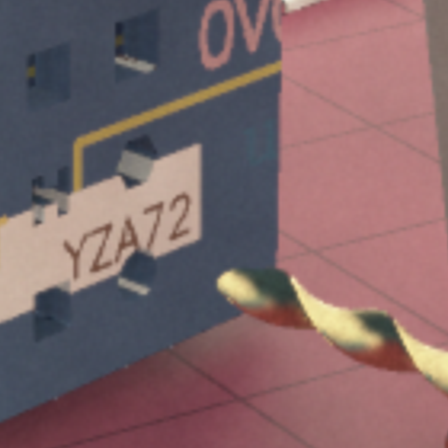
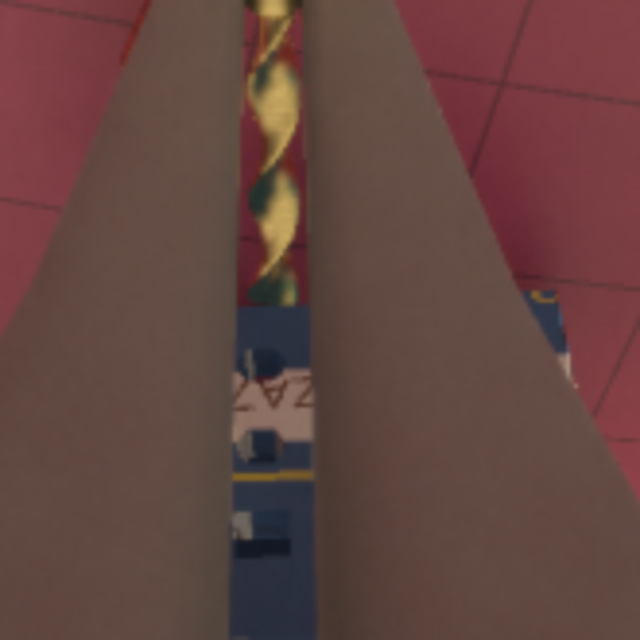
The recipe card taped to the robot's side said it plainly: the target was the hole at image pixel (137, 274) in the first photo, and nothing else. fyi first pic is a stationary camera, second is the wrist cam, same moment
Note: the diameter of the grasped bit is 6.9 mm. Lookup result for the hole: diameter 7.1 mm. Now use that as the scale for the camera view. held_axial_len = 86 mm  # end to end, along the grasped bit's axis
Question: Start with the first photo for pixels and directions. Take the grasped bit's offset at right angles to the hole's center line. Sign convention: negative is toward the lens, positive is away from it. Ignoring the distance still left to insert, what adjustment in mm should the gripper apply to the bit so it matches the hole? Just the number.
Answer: 6

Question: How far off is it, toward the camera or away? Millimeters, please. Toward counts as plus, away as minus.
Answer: +6 mm

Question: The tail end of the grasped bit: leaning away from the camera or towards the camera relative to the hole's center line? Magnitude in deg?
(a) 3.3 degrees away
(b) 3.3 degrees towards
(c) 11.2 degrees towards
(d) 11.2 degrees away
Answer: b

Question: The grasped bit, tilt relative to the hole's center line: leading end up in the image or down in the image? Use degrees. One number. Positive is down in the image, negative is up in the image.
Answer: -1.3

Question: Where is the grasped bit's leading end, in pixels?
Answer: [236, 280]

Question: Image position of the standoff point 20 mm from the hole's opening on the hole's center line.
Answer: [253, 320]

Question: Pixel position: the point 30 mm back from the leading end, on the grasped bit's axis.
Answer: [413, 354]

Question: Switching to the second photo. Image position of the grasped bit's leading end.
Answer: [272, 297]

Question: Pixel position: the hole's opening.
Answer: [261, 365]

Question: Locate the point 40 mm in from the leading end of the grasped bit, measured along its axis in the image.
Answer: [272, 56]

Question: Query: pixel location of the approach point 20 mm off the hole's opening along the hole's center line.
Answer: [251, 264]

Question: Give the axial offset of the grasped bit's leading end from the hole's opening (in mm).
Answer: 20 mm

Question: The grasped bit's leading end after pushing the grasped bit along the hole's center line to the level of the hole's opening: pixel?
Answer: [281, 395]

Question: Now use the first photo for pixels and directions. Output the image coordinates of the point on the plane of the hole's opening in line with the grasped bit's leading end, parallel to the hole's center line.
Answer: [121, 236]

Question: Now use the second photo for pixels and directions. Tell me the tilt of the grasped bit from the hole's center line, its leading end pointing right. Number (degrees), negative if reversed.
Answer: -3.5
